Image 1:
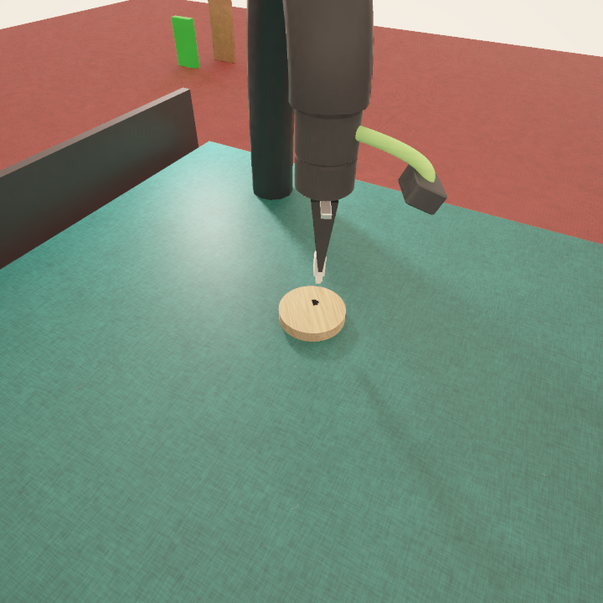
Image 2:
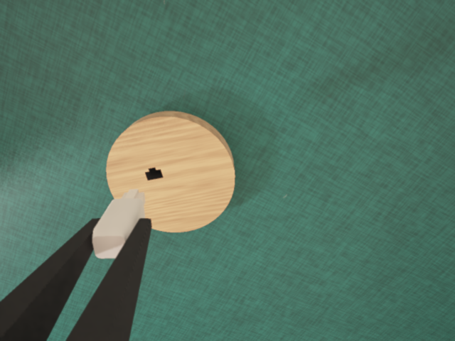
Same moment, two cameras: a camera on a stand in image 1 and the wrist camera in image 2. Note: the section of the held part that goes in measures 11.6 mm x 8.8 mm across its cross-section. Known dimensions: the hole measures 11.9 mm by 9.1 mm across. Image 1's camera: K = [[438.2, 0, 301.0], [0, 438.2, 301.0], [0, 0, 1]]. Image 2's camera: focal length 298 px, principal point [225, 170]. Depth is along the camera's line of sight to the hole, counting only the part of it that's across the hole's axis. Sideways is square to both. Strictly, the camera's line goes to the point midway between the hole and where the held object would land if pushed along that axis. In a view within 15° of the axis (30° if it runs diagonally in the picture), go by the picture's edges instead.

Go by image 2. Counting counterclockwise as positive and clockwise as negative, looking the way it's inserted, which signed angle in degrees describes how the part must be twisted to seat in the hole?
11.8°

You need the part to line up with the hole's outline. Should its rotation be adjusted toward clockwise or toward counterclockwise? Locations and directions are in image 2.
It should be adjusted toward counterclockwise.
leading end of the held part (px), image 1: [317, 280]
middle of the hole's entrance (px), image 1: [314, 302]
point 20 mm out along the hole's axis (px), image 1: [315, 291]
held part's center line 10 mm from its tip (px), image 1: [318, 275]
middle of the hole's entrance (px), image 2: [154, 174]
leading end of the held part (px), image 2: [135, 197]
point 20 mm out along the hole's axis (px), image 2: [147, 187]
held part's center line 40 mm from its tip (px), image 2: [115, 236]
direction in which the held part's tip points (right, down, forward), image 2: [-0.04, -0.39, 0.92]
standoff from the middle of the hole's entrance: 37.7 mm
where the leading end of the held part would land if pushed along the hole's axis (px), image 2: [149, 171]
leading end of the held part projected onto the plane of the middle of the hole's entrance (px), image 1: [316, 301]
